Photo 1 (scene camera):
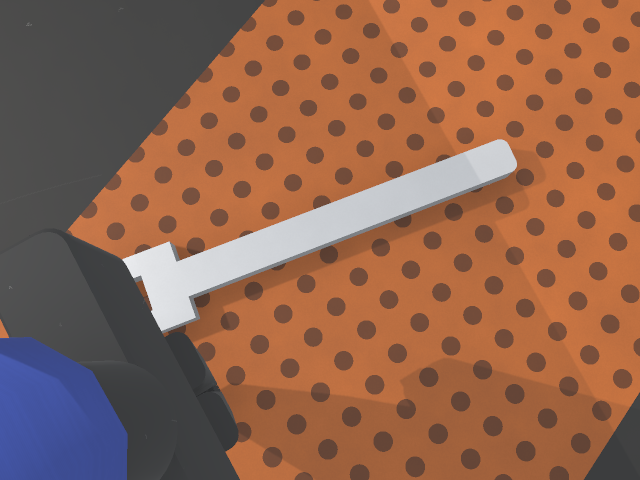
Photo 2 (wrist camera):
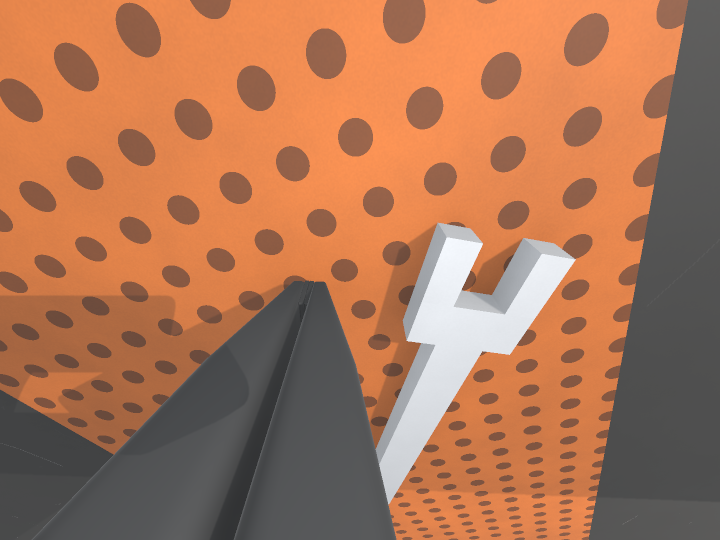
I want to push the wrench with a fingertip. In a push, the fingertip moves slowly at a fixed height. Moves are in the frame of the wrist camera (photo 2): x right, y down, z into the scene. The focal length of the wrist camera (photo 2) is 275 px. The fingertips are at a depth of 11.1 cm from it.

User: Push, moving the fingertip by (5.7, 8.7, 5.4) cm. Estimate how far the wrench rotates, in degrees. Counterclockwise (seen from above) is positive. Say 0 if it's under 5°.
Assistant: 0

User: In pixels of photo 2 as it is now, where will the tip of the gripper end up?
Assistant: (422, 432)

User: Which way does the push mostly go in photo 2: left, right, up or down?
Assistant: down

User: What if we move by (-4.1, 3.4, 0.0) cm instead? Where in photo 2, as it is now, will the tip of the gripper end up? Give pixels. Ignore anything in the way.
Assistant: (209, 381)
